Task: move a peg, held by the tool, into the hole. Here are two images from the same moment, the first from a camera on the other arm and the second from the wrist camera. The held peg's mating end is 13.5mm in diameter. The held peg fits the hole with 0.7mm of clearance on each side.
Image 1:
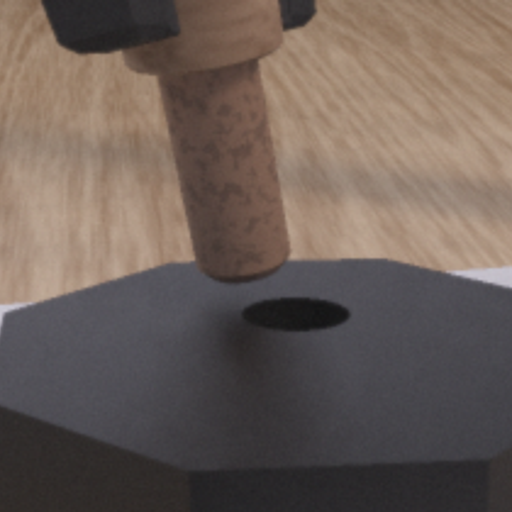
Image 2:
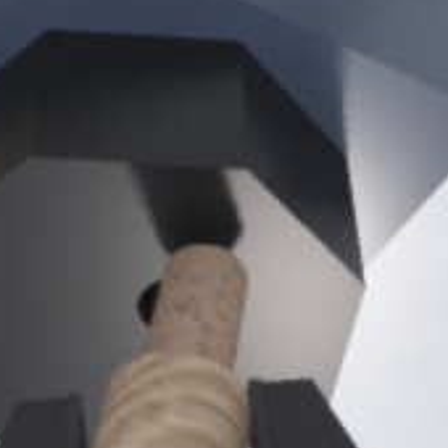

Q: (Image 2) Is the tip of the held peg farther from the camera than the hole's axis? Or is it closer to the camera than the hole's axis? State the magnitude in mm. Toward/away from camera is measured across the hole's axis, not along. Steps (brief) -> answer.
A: Image 2: tip at (207, 271), hole at (180, 307)
Image 1: tip at (246, 270), hole at (296, 313)
Let g be the gap along the axis, d the offset away from image 2's camera, and s the offset to the right in image 2
s ≈ 4.4 mm
In image 2 it looks -5.7 mm out along the axis: 0.72 g + 0.69 d - 0.01 s = -5.7
In image 1 it looks 6.1 mm out along the axis: 0.95 g - 0.17 d + 0.26 s = 6.1
Solving: g = 3.2 mm, d = -11.5 mm
Final answer: closer, 11.5 mm
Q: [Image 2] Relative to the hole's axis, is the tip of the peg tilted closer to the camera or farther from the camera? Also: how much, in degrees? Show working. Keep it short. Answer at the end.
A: Tip at (207, 271)
30 mm back along its center line: (179, 405)
If it were straight, that would be at (210, 418)
The difference has a component of 11.3 px closer to the camera
At about 4.39 px/mm, that's 11.3 / 4.39 = 2.6 mm
Its back end leans asin(2.6 / 30) = 5° that way, so its tip points farther from the camera
Final answer: farther, 5 deg
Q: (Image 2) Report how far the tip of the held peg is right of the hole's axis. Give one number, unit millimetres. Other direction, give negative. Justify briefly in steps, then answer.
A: Tip at (207, 271), hole at (180, 307)
Gap along the axis ≈ 3.1 mm
Pushed straight in, it lands at (207, 257)
Its miss has a component of 26.8 px right
Scale that way ≈ 6.05 px/mm
Offset = 26.8 / 6.05 = 4.4 mm
Final answer: 4.4
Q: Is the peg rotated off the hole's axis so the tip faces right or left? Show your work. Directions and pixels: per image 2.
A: Tip at (207, 271)
30 mm back along its center line: (179, 405)
If it were straight, that would be at (210, 418)
The difference has a component of 30.4 px left
At about 7.04 px/mm, that's 30.4 / 7.04 = 4.3 mm
Its back end leans asin(4.3 / 30) = 8° that way, so its tip points right
Final answer: right
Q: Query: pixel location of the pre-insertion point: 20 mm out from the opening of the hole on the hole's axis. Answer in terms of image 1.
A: (294, 165)
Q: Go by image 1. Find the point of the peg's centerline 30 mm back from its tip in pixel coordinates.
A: (204, 52)
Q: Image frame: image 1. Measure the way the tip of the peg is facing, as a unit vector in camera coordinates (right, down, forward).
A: [0.11, 0.83, 0.54]
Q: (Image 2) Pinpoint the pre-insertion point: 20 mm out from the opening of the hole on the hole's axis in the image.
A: (180, 398)
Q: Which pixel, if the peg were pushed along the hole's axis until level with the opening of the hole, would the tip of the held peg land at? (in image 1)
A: (246, 291)
